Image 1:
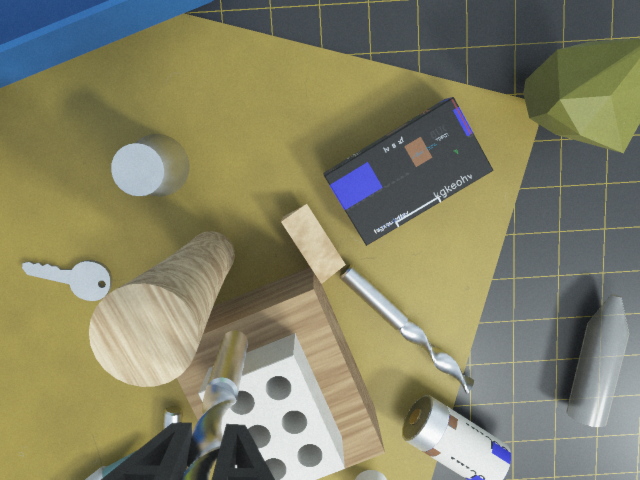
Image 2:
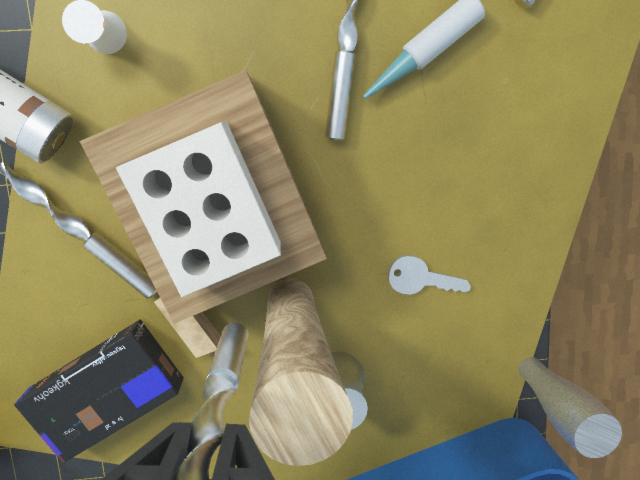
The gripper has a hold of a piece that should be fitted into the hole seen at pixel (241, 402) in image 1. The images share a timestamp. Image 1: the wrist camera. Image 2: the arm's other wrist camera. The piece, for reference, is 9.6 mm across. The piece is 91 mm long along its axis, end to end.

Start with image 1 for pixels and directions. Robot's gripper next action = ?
Swing the piece's tail end 2.1° left, pivoting on its leading end. Move the piece 9 mm right and 29 mm to the far side. Then guide it straight in.
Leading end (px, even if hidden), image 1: (235, 341)
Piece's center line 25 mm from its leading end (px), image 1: (227, 371)
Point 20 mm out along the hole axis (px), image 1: (234, 428)
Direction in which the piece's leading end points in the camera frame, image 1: [-0.05, -0.20, 0.98]
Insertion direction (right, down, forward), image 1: [-0.01, -0.19, 0.98]
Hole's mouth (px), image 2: (234, 245)
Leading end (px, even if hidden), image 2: (235, 333)
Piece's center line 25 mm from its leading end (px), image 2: (227, 362)
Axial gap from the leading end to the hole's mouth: 12 mm
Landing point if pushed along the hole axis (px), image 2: (237, 321)
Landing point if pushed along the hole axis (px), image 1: (239, 330)
